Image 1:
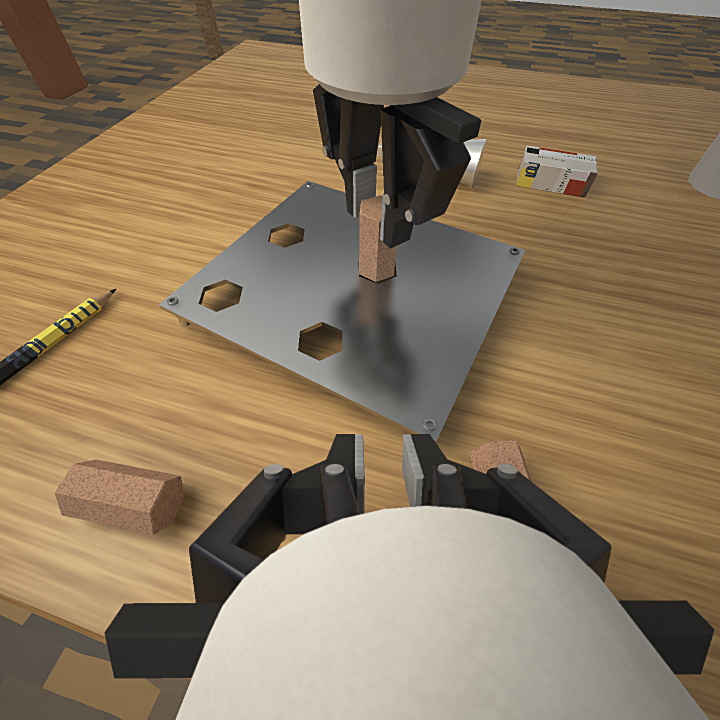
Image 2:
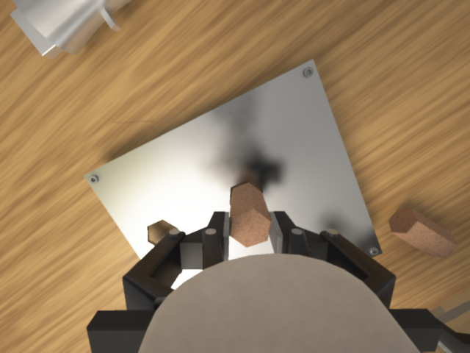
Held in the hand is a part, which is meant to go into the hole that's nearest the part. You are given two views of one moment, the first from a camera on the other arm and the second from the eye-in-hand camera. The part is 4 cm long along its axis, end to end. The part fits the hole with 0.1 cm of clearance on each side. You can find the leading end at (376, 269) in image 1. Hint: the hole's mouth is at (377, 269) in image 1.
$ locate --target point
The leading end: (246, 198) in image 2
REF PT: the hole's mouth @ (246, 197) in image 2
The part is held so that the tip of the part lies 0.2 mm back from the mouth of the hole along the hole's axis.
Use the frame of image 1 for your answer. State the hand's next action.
Turn the part 5° anticlockwise, as seen from its back end. Then guide it straight in.
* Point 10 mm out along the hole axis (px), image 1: (378, 255)
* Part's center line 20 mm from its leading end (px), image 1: (378, 240)
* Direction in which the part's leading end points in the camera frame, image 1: [-0.01, 0.58, 0.81]
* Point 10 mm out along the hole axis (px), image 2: (246, 203)
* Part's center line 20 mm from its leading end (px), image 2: (247, 211)
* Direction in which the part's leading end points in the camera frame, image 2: [-0.01, -0.25, 0.97]
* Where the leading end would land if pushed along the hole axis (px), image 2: (246, 198)
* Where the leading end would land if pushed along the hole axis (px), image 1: (376, 269)
